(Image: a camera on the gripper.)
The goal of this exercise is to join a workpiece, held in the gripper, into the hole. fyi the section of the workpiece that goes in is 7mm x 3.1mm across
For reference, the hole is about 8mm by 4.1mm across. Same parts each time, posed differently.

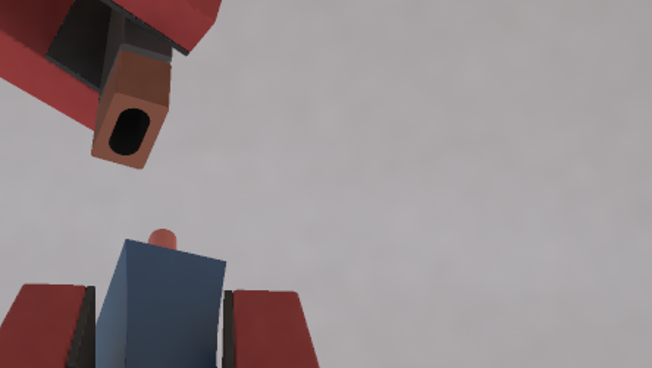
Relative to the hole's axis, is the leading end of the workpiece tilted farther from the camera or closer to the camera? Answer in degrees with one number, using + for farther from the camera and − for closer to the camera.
5

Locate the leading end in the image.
(158, 251)

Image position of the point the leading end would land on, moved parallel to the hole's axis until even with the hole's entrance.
(166, 127)

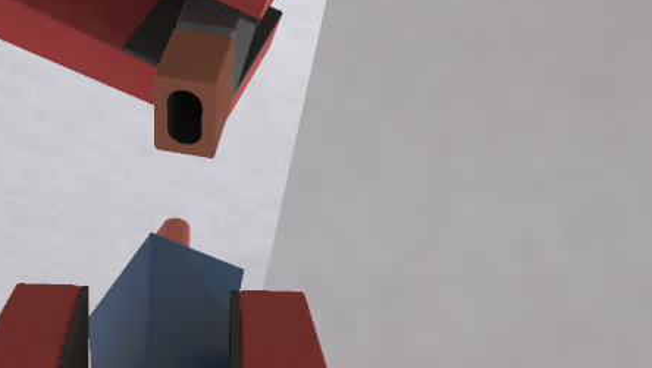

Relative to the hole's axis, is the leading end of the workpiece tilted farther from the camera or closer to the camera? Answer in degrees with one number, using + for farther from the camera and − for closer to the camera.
3

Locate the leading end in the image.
(167, 238)

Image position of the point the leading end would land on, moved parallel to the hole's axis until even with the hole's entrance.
(190, 171)

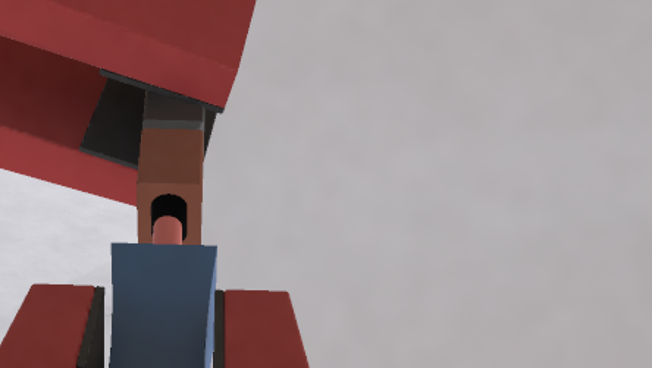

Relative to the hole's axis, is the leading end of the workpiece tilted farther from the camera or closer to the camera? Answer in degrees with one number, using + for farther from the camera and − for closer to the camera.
0

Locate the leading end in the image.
(168, 238)

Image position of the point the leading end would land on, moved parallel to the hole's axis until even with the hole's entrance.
(169, 219)

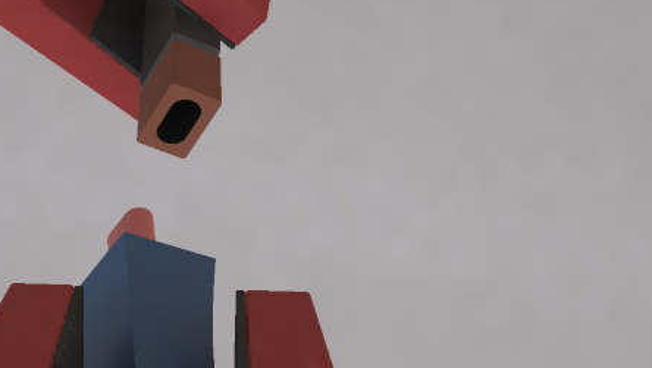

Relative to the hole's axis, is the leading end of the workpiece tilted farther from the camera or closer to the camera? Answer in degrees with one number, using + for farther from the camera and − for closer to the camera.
-4

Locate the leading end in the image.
(129, 226)

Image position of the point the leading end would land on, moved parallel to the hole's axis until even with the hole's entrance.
(139, 86)

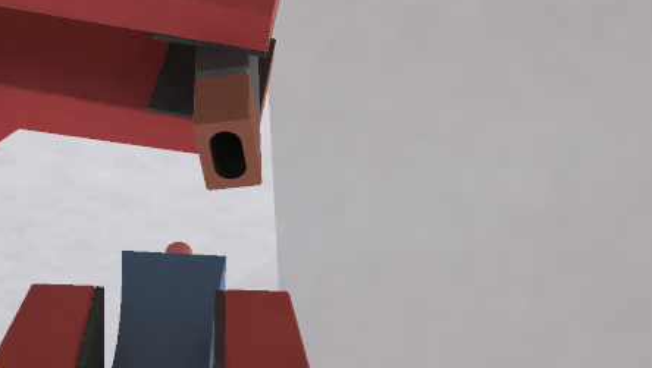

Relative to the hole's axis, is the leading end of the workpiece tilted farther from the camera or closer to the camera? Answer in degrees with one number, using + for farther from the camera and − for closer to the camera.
12

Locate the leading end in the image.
(178, 266)

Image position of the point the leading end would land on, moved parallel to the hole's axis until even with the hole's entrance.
(184, 152)

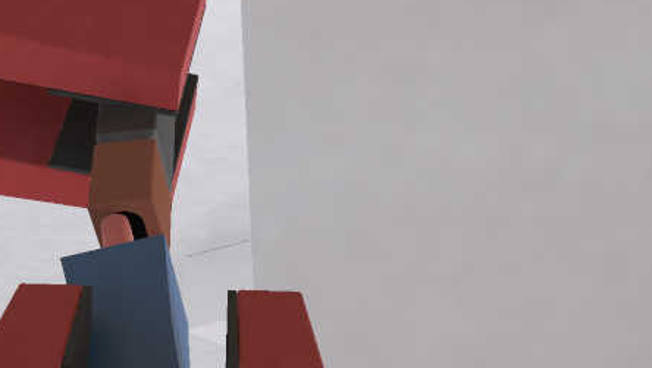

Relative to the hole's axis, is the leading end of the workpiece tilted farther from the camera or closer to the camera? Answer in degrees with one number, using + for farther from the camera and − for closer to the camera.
3

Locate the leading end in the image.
(118, 234)

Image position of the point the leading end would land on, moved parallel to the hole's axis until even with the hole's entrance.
(118, 231)

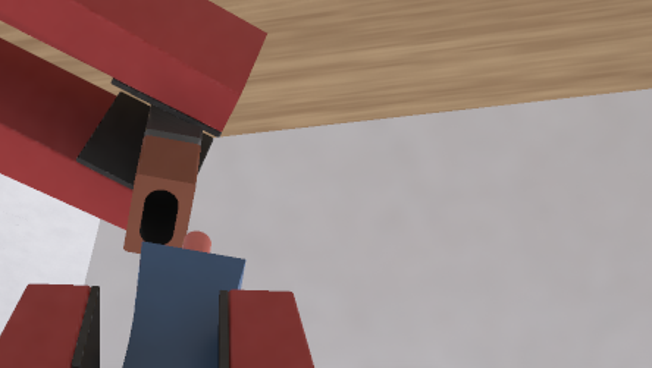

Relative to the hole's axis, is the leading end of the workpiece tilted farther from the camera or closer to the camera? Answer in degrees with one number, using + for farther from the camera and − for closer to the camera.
-5

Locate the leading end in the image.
(195, 254)

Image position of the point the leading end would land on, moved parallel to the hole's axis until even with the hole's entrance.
(200, 209)

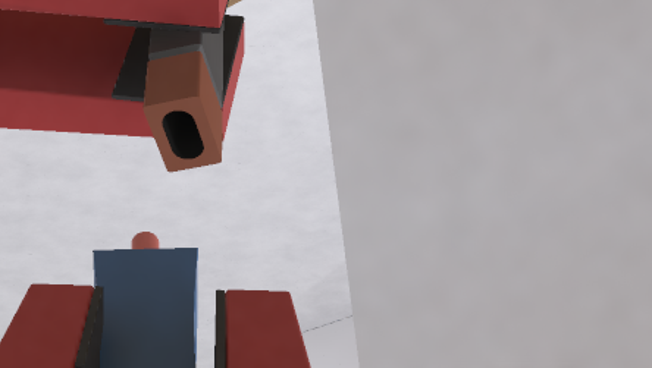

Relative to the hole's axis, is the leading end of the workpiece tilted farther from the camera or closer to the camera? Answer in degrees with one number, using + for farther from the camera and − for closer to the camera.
8

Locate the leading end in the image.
(145, 255)

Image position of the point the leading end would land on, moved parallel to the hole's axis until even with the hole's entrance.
(154, 146)
